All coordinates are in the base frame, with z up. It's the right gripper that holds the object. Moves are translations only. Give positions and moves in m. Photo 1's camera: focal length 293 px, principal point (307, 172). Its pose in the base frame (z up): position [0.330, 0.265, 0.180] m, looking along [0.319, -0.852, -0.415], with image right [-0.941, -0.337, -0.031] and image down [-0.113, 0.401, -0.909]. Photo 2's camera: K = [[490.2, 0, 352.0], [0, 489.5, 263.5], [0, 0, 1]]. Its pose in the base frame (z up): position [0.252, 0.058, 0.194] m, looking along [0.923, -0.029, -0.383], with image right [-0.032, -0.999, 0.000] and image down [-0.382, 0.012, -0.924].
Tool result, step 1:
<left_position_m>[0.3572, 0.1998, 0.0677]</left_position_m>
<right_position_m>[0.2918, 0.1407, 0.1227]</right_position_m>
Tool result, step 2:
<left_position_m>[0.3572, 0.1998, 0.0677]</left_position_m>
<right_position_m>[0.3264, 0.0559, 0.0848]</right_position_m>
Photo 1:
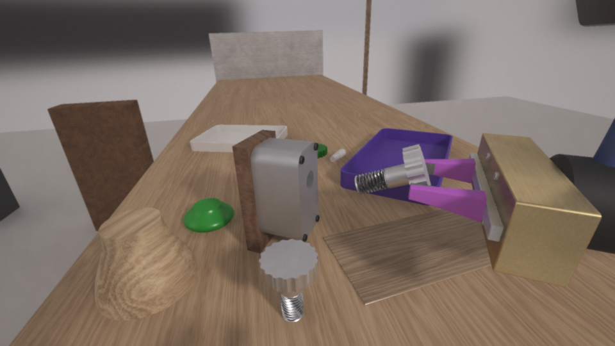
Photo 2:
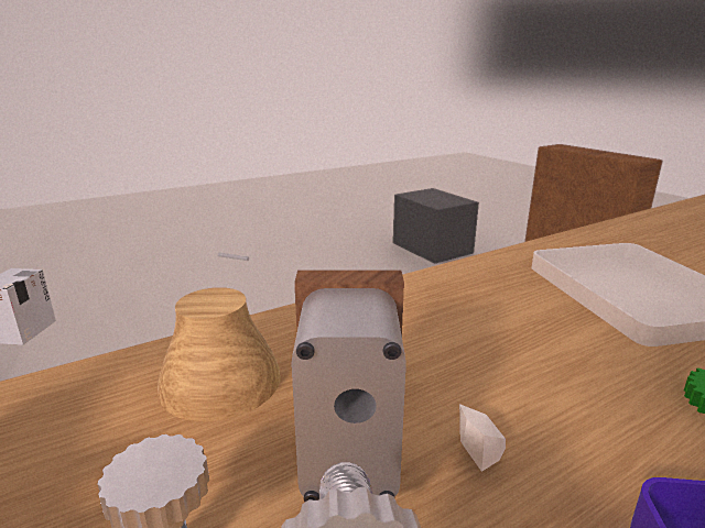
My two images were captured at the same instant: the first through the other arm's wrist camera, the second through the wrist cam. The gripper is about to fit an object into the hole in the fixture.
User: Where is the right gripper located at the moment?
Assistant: [0.3264, 0.0559, 0.0848]
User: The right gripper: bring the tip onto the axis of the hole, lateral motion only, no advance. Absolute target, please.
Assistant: [0.3263, 0.0526, 0.0814]
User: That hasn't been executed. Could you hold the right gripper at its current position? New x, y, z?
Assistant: [0.3264, 0.0559, 0.0848]
